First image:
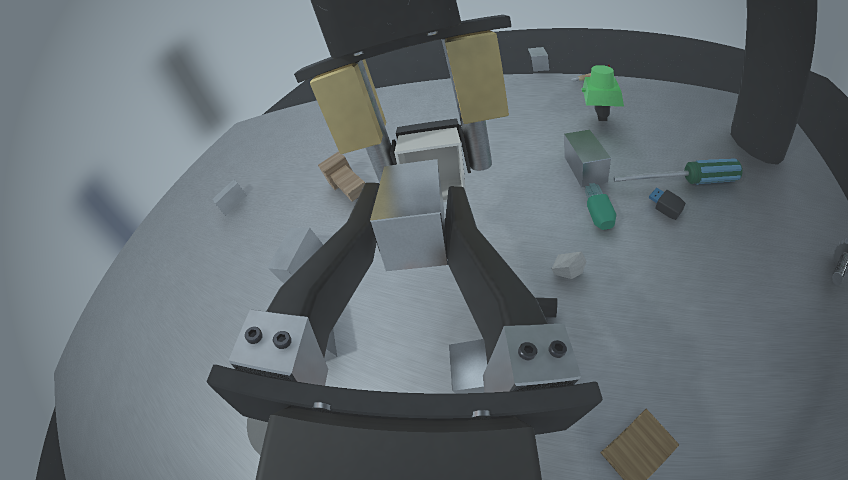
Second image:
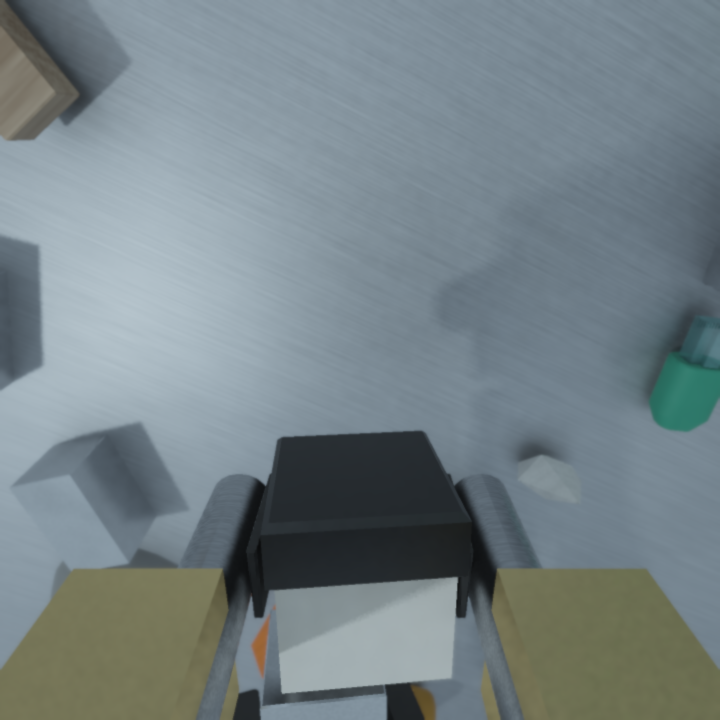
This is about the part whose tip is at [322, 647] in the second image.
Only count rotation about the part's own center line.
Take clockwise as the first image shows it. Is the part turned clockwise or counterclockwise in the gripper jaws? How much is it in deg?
11 degrees counterclockwise

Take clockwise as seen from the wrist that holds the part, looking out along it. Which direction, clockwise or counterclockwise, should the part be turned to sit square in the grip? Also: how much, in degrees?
11 degrees clockwise

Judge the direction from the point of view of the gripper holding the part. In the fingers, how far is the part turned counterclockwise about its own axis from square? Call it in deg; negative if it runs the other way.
11
